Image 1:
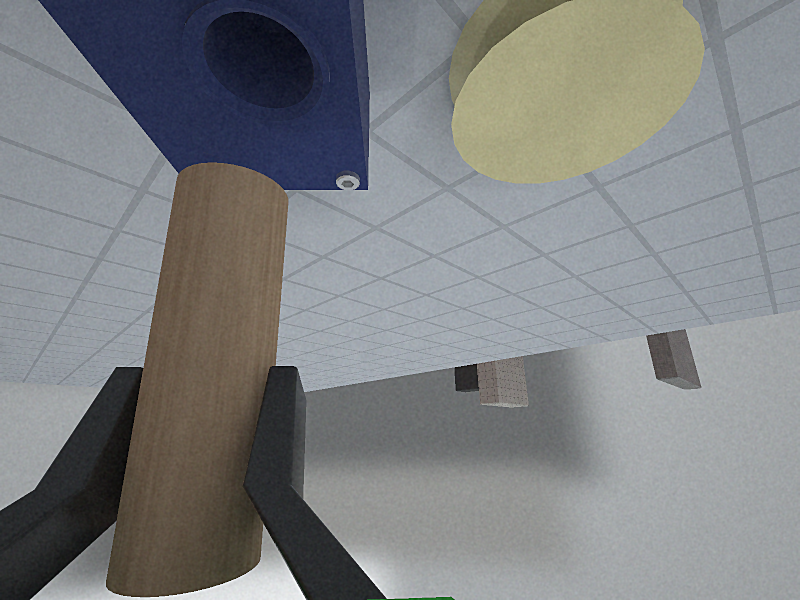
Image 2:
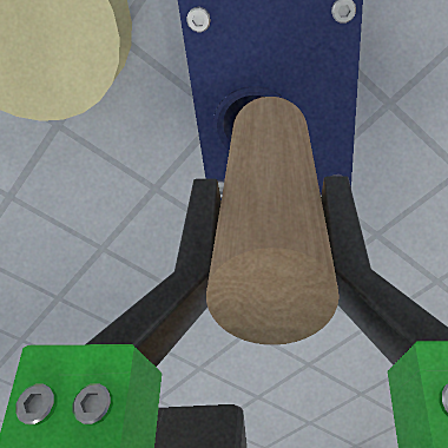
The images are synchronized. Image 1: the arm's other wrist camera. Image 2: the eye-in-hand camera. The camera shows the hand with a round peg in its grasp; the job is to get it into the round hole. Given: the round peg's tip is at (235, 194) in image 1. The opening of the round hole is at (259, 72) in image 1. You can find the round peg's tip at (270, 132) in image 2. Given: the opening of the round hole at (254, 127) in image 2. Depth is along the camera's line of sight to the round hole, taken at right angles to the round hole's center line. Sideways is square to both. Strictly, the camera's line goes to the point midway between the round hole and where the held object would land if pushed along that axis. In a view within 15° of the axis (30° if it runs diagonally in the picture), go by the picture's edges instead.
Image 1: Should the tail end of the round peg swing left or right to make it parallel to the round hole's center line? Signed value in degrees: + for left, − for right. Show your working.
Leading end at (235, 194)
50 mm back along its center line: (202, 459)
If it were straight, that would be at (193, 460)
The difference has a component of 8.7 px right
At about 6.87 px/mm, that's 8.7 / 6.87 = 1.3 mm
Its tail end leans asin(1.3 / 50) = 1° that way, so its leading end points left
=> 1

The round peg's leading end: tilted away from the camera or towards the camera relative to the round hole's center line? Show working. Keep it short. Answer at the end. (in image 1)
If it were straight, the round peg would be seen about 57° from end-on
It's seen about 60° from end-on
Its tail end leans 60 - 57 = 3° away from the camera, so its leading end points towards the camera
=> towards

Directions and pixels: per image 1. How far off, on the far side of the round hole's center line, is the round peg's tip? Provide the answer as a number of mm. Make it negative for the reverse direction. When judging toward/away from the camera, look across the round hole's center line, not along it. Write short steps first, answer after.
Image 1: leading end at (235, 194), round hole at (259, 72)
Image 2: leading end at (270, 132), round hole at (254, 127)
Let g be the gap along the axis, d the offset away from image 1's camera, and s the offset to the right in image 1
s ≈ -1.1 mm
In image 1 it looks 23.0 mm out along the axis: 0.67 g + 0.74 d + 0.01 s = 23.0
In image 2 it looks 1.2 mm out along the axis: 0.44 g - 0.85 d - 0.29 s = 1.2
Solving: g = 22.6 mm, d = 10.7 mm
=> 10.7

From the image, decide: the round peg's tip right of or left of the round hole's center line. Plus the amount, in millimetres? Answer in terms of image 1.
left, 1.1 mm
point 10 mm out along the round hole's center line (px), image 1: (254, 111)
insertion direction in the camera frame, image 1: [-0.01, -0.94, 0.34]
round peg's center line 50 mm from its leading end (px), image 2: (271, 240)
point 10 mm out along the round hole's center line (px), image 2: (253, 141)
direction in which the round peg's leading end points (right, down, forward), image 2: [0.02, -0.53, 0.85]
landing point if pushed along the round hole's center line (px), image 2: (269, 100)
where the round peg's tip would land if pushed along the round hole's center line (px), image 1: (248, 109)

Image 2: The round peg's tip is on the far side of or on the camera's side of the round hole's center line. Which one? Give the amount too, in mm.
camera's side, 9.6 mm

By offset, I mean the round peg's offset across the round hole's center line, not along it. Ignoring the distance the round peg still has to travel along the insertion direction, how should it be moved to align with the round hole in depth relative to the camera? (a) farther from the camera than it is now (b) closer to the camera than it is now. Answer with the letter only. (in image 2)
a

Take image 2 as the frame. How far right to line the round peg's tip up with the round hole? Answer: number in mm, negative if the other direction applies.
-4.8

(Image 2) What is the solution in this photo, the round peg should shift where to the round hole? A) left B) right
A
